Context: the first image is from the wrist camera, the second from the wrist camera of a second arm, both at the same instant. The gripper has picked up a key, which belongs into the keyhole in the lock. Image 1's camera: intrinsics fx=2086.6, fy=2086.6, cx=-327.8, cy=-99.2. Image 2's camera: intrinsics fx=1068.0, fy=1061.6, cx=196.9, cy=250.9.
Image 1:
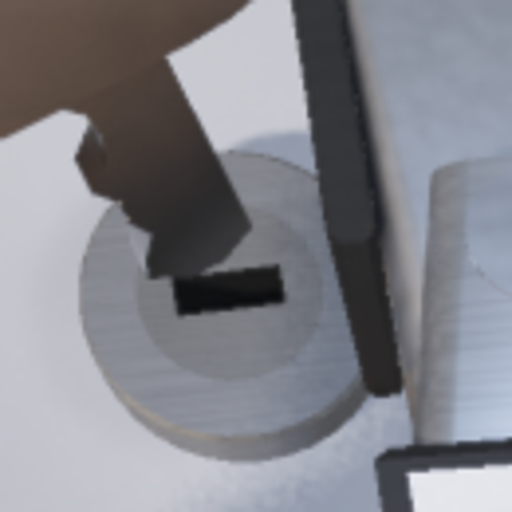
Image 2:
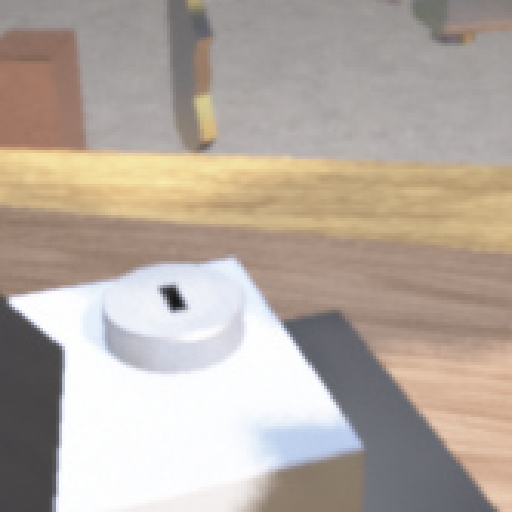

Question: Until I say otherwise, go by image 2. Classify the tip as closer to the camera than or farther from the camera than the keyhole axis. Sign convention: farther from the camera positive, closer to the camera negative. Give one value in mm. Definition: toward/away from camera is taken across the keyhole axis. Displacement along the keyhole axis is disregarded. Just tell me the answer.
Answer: 1.0

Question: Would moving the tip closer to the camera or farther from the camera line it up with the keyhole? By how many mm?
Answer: closer, 1.0 mm

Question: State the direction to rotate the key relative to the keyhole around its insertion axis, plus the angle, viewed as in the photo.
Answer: clockwise, 18.6°

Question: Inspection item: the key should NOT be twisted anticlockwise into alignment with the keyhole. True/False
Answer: True

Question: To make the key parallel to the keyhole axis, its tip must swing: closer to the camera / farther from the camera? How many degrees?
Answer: closer, 4.5°

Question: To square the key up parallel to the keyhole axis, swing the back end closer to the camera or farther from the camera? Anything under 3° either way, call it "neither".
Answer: farther
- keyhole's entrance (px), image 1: (228, 290)
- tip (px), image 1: (199, 253)
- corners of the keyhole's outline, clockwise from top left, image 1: (171, 278), (279, 264), (286, 303), (176, 317)
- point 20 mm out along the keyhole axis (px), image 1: (197, 201)
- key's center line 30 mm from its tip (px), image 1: (87, 62)
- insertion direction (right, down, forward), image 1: [0.32, 0.44, 0.84]
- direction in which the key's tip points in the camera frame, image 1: [0.39, 0.46, 0.80]
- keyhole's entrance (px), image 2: (173, 298)
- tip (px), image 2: (196, 149)
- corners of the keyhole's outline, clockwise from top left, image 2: (156, 287), (175, 283), (189, 309), (170, 313)
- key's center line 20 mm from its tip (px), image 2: (189, 15)
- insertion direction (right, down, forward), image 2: [0.04, 0.87, 0.50]
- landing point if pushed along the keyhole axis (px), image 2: (202, 293)
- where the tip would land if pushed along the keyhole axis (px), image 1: (235, 354)

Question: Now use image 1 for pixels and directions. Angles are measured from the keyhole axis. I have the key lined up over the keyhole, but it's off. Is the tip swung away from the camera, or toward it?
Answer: Toward the camera.

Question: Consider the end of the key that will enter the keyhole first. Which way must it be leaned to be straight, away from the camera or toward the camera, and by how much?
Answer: Away from the camera, 2.4°
